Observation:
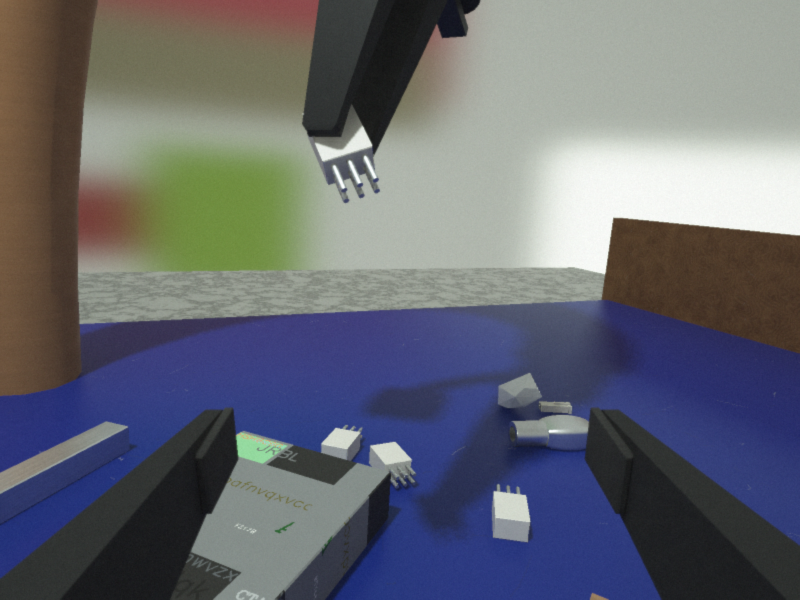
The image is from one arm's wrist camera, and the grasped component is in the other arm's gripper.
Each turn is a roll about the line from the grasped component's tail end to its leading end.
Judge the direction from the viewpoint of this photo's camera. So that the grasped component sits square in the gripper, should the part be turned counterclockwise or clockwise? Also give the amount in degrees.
20° counterclockwise
